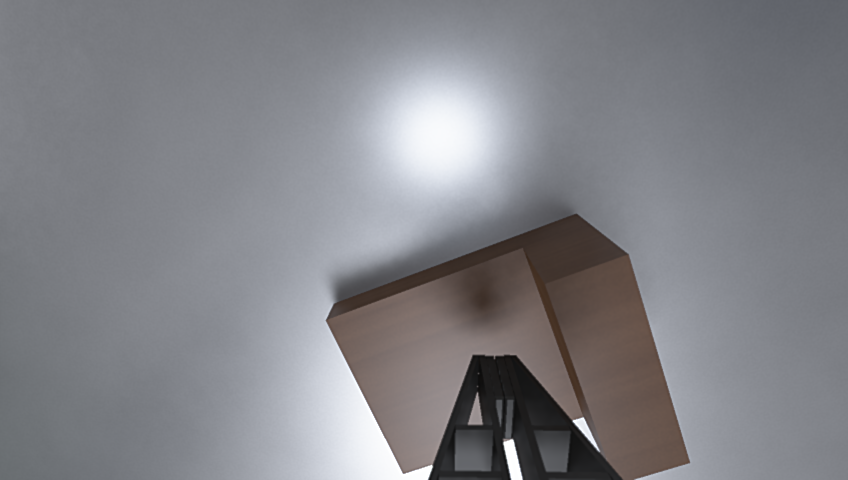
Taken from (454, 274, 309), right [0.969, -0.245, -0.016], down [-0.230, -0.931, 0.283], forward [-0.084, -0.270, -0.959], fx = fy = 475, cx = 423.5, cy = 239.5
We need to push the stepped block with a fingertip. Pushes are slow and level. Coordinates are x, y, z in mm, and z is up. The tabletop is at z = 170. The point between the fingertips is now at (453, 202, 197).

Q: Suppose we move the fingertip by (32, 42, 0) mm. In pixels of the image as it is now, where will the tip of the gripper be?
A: (588, 194)

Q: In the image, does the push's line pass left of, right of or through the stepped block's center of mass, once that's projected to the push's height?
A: Left of it

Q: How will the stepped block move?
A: It slides, and turns clockwise by about 20° (seen from above).
